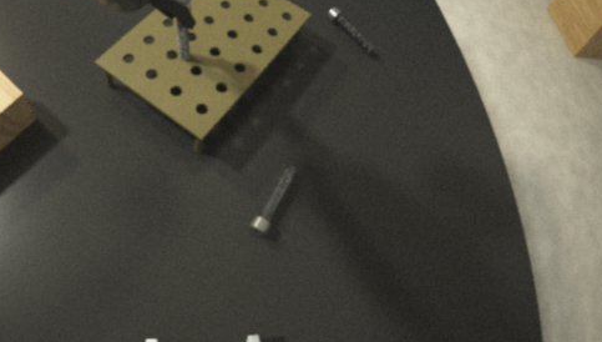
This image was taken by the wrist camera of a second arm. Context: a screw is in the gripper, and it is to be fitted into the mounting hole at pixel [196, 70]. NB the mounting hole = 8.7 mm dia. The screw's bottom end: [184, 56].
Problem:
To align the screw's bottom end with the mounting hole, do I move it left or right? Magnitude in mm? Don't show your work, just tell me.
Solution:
right, 9 mm
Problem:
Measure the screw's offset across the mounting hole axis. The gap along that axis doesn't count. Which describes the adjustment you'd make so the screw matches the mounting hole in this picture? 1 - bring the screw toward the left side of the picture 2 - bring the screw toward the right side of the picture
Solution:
2
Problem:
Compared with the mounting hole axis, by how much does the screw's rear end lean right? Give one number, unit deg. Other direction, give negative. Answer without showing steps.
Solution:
-3
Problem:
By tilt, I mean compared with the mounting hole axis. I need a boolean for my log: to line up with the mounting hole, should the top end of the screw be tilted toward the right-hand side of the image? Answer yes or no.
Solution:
yes
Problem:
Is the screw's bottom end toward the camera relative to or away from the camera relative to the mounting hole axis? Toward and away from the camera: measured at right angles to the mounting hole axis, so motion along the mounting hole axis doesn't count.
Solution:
away
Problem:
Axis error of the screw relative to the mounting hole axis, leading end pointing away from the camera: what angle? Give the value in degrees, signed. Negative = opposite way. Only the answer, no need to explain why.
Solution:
-2
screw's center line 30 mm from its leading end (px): [182, 27]
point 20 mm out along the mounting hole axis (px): [197, 52]
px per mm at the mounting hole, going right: 1.4
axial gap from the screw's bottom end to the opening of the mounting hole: 0 mm
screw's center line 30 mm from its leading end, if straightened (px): [185, 28]
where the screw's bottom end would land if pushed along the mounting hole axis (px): [184, 56]
